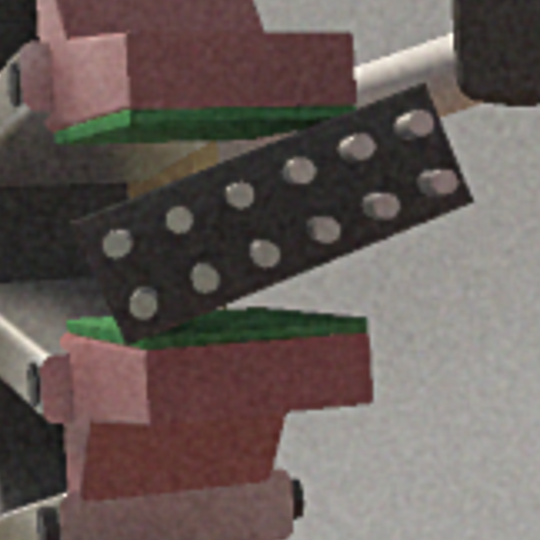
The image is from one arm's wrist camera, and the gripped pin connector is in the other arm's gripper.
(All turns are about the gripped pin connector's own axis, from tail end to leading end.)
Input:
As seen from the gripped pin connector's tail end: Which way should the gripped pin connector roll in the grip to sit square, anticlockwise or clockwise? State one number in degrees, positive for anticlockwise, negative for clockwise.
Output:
20
